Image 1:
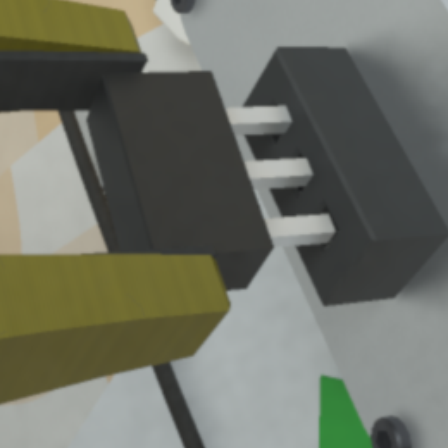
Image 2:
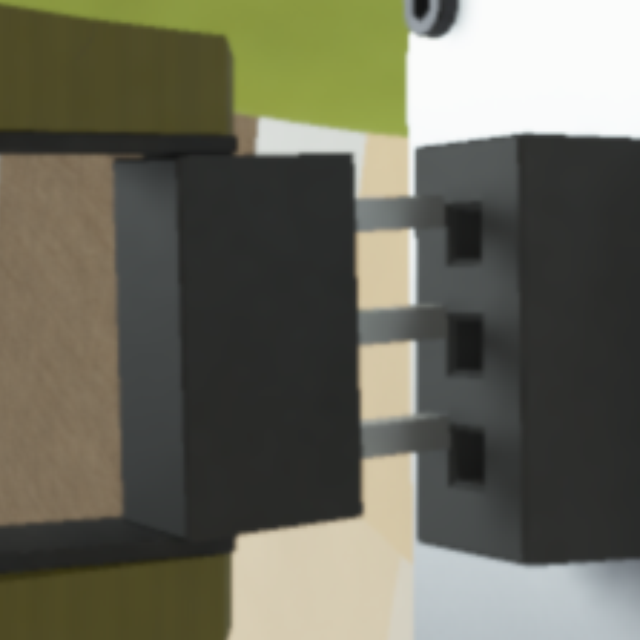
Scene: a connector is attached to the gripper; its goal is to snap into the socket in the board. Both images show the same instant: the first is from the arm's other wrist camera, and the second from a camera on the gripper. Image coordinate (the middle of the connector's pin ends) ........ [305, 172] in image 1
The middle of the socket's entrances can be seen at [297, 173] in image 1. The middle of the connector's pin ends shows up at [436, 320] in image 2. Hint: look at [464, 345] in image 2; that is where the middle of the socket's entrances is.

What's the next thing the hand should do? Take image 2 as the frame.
Tilt the connector's back end 3 deg toward the top of the picture and 5 deg away from the viewer, pivoting on its leading end. Twist it 3 deg anticlockwise, as seen from its back end. Move the connector 1.8 mm toward the bottom of the picture and 2.4 mm toward the viewer. Then push it straight in.
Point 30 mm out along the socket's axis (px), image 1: [73, 185]
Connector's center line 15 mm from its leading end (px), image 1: [191, 178]
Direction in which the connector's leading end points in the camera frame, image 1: [0.94, -0.02, 0.35]
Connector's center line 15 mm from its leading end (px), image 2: [264, 335]
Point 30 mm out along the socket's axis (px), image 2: [79, 351]
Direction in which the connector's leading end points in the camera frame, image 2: [0.86, -0.03, 0.50]
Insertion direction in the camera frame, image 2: [0.90, 0.02, 0.43]
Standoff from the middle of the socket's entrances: 0.8 mm
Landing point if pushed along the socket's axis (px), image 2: [445, 320]
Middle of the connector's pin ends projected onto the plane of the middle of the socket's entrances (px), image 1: [311, 171]
